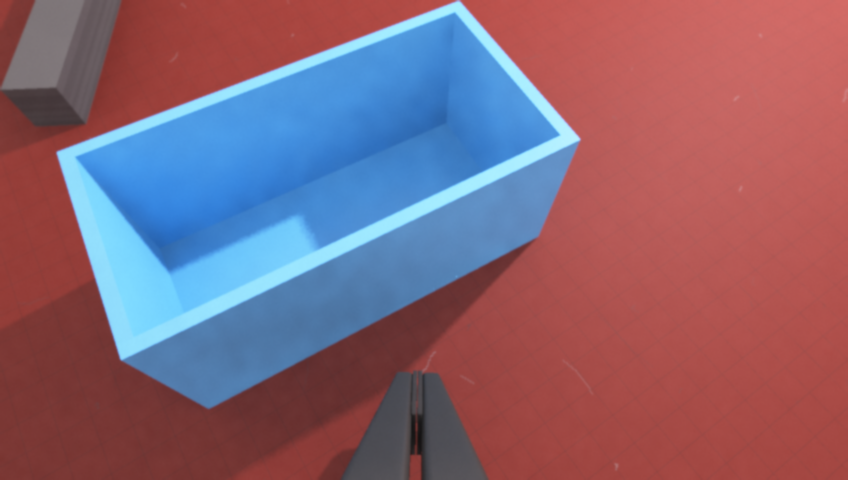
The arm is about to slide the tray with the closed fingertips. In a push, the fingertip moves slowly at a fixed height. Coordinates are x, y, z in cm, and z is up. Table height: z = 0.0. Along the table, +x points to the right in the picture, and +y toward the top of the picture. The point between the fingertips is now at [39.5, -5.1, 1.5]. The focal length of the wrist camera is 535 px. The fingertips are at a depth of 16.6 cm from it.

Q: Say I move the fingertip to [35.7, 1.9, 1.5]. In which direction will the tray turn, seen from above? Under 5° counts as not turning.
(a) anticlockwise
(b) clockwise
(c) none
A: b

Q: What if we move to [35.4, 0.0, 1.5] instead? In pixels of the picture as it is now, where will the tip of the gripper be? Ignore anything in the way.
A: [302, 243]

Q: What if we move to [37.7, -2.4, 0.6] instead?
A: [365, 318]

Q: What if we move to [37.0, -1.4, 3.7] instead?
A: [335, 252]

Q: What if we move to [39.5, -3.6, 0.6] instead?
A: [417, 351]
